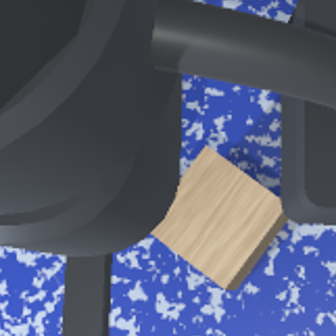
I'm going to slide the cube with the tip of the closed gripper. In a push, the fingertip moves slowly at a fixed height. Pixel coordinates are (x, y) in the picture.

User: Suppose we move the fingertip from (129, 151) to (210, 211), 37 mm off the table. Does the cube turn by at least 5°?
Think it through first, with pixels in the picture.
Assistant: In the picture, it goes mostly right.
The center of mass is at (221, 221). Projected to the push's height, it's at (217, 217).
The push's line passes through the center of mass.
Pushing right, through the center of mass, slides it with almost no turn.
Answer: No.
